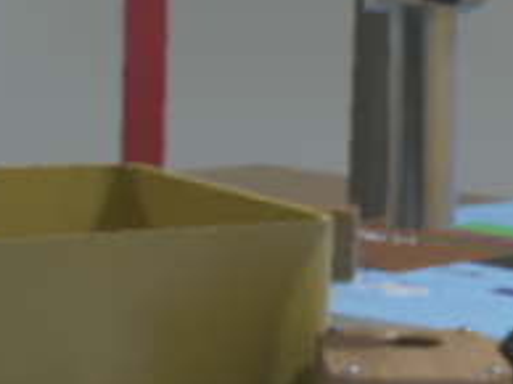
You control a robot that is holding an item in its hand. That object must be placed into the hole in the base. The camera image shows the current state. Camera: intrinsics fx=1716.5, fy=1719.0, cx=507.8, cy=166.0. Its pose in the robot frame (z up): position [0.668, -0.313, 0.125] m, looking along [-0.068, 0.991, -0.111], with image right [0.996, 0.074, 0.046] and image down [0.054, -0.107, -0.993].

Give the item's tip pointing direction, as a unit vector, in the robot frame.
[0.04, -0.10, -0.99]
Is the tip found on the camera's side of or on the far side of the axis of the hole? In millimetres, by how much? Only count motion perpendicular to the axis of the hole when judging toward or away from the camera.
Hard to tell from this view: probably between 12.0 mm to the camera's side and 2.0 mm to the far side. A closer look or another angle would help.
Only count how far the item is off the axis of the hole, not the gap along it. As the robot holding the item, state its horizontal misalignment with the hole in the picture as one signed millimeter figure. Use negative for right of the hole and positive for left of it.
-2.4 mm
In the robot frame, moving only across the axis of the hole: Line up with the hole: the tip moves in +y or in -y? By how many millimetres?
Hard to tell from this view: probably between 2.0 mm -y and 10.0 mm +y. I'd look again from closer, or from another side.
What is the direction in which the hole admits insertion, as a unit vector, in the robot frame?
[0.00, 0.00, -1.00]
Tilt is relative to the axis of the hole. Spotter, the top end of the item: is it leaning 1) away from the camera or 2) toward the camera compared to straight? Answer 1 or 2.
1
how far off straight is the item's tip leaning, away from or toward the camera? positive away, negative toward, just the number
-6°
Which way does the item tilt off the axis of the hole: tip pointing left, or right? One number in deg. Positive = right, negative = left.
2
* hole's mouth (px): [407, 340]
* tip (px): [421, 228]
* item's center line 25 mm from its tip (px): [422, 132]
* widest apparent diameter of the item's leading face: 68 px
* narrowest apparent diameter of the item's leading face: 3 px
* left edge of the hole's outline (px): [373, 339]
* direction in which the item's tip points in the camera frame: [-0.01, 1.00, 0.01]
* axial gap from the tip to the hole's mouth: 29.8 mm
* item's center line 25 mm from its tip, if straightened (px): [425, 132]
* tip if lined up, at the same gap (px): [412, 228]
